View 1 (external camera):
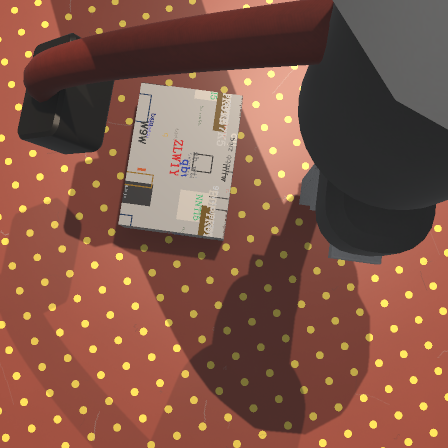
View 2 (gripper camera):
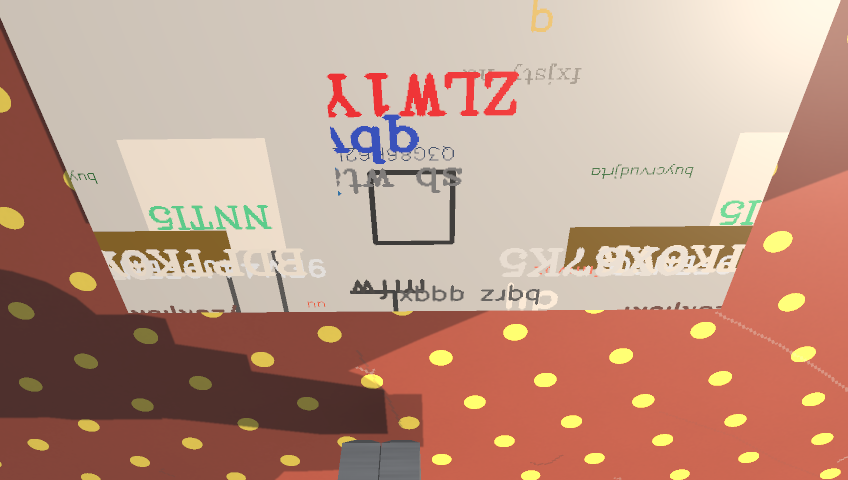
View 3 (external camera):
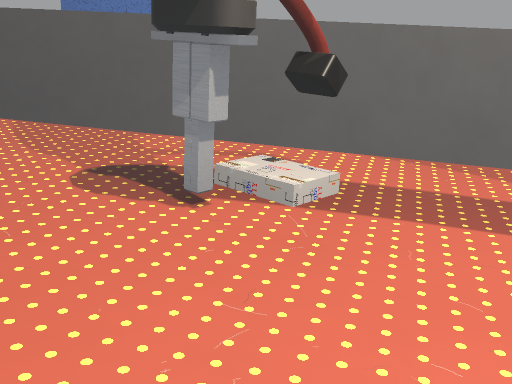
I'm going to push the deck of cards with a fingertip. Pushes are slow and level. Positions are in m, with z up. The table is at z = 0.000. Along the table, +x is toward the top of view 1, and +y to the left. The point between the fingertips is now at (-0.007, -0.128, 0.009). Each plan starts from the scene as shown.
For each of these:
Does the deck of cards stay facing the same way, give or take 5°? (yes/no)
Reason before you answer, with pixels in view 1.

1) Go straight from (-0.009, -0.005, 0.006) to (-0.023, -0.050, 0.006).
Center of mass: (182, 162)
Path: (98, 197) to (176, 221)
Looking along the push, its line passes 0.033 m right of the center of mass.
Pushing on the right turns it counterclockwise.
Answer: no

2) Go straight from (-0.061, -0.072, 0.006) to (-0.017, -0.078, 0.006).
Center of mass: (182, 162)
Path: (215, 287) to (225, 211)
Looking along the push, its line passes 0.028 m right of the center of mass.
Pushing on the right turns it counterclockwise.
Answer: no

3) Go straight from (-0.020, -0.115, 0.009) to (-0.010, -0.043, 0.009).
Center of mass: (182, 162)
Path: (291, 215) to (163, 198)
Looking along the push, its line passes 0.023 m left of the center of mass.
Pushing on the left turns it clockwise.
Answer: no
